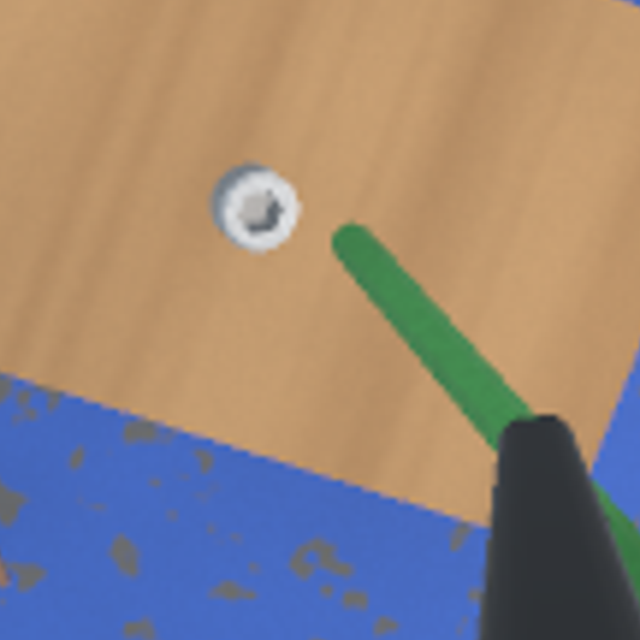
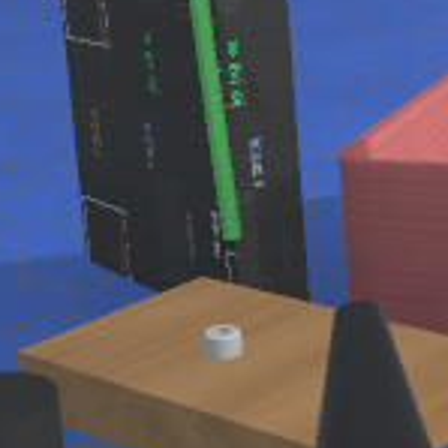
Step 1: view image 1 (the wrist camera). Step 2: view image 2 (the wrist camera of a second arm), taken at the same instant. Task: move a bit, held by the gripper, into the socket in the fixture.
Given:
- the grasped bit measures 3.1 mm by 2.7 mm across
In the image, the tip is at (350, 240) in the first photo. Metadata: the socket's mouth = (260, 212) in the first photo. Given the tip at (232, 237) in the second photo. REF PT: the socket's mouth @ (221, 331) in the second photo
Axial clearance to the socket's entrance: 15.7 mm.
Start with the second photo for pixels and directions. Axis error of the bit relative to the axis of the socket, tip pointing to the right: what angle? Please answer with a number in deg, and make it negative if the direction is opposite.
3

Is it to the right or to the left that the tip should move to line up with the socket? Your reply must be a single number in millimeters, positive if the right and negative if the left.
-3.1

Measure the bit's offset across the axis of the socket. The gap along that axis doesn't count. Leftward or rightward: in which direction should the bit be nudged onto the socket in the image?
Leftward

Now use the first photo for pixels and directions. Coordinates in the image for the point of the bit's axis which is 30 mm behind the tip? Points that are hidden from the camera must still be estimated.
(467, 377)

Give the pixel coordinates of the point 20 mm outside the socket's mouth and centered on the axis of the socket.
(327, 271)

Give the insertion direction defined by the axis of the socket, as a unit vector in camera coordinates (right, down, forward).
[-0.23, -0.14, 0.96]

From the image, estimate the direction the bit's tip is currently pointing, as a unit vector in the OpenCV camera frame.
[-0.19, -0.19, 0.96]

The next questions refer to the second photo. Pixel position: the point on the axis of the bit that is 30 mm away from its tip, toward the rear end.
(207, 58)

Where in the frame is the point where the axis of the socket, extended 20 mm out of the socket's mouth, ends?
(211, 213)

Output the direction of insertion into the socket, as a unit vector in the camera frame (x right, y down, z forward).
[0.08, 0.98, 0.18]

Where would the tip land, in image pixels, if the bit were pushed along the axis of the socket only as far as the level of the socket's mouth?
(240, 329)

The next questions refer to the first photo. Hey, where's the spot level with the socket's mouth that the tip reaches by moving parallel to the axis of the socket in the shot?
(296, 197)
